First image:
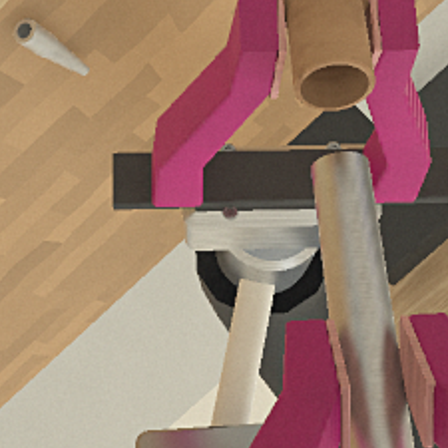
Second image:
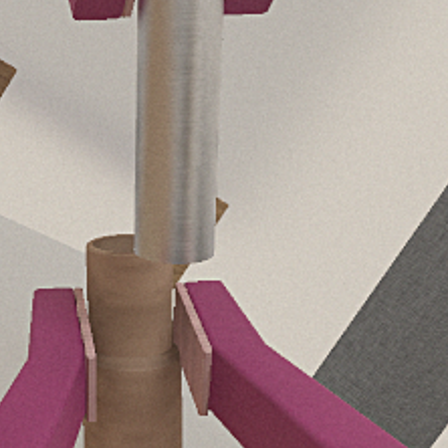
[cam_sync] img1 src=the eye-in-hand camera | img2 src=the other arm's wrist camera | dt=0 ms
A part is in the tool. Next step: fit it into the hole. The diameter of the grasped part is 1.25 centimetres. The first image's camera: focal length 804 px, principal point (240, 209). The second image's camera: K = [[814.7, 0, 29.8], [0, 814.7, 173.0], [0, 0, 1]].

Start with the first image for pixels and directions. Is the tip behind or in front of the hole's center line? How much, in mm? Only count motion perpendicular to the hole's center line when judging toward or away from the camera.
Behind, 22.4 mm
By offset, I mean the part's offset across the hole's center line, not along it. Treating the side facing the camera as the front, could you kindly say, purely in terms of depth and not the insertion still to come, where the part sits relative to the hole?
Behind it
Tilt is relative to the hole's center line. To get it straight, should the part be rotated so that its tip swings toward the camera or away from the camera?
Away from the camera
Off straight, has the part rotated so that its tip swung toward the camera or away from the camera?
Toward the camera
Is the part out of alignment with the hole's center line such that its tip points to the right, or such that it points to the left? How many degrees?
Left, 0.5 deg
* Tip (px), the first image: (340, 166)
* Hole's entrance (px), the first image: (334, 87)
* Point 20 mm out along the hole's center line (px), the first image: (346, 173)
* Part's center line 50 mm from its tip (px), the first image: (372, 397)
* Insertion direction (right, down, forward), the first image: [-0.05, -0.86, 0.51]
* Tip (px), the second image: (173, 251)
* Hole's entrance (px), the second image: (128, 243)
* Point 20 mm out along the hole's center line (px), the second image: (126, 135)
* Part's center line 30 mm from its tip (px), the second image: (178, 59)
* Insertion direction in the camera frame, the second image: [0.04, 0.99, 0.15]
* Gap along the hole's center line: 3.9 mm
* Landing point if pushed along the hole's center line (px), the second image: (174, 275)
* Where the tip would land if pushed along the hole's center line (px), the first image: (338, 151)
